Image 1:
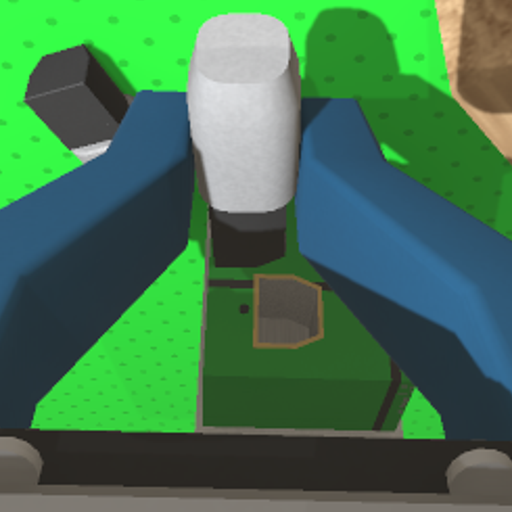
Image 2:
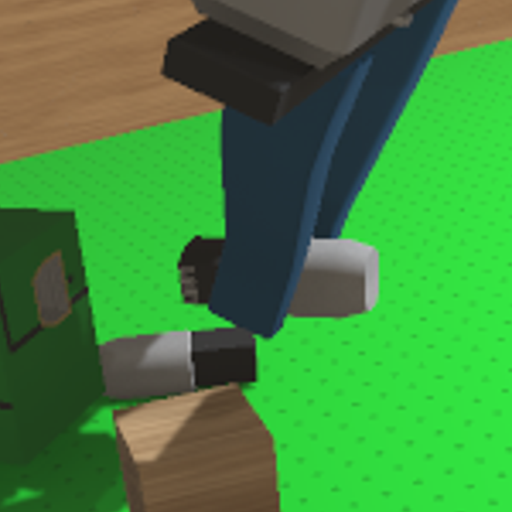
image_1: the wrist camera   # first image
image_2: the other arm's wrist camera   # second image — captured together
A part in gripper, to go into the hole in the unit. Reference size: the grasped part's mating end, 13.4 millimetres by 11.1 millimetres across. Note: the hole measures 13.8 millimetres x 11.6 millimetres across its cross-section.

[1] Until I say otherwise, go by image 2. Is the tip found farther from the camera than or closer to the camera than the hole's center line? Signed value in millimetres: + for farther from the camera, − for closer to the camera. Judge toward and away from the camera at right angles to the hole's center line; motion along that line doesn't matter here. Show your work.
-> Image 2: tip at [188, 274], hole at [51, 292]
Image 1: tip at [251, 232], hole at [288, 310]
Let g be the gap along the axis, d the offset away from image 2's camera, and s the offset downward in image 2
s ≈ -6.0 mm
In image 2 it looks 30.6 mm out along the axis: 0.85 g + 0.53 d + 0.01 s = 30.6
In image 1 it looks -7.9 mm across the axis (right is positive): -0.97 d + 0.26 s = -7.9
Solving: g = 32.0 mm, d = 6.5 mm
=> 6.5
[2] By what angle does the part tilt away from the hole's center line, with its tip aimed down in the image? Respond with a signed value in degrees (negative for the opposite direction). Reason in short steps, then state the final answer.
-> Tip at [188, 274]
30 mm back along its center line: [315, 278]
If it were straight, that would be at [312, 282]
The difference has a component of 4.4 px up in the image
At about 4.81 px/mm, that's 4.4 / 4.81 = 0.9 mm
Its rear end leans asin(0.9 / 30) = 2° that way, so its tip points down in the image
=> 2
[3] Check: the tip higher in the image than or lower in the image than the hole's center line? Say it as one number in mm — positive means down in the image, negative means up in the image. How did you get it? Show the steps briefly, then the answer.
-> Tip at [188, 274], hole at [51, 292]
Gap along the axis ≈ 32.1 mm
Pushed straight in, it lands at [67, 266]
Its miss has a component of 26.8 px up in the image
Scale that way ≈ 4.44 px/mm
Offset = 26.8 / 4.44 = 6.0 mm
=> -6.0
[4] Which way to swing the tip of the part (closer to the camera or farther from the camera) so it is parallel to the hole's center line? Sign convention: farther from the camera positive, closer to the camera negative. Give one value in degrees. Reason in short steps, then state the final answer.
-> If it were straight, the part would be seen about 64° from end-on
It's seen about 67° from end-on
Its rear end leans 67 - 64 = 3° farther from the camera, so its tip points closer to the camera
=> 3
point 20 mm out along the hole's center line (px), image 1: [296, 257]
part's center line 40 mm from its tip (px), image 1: [243, 61]
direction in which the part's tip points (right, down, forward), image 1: [0.01, 0.64, 0.77]
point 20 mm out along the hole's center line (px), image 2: [126, 297]
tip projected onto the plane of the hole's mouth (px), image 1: [244, 323]
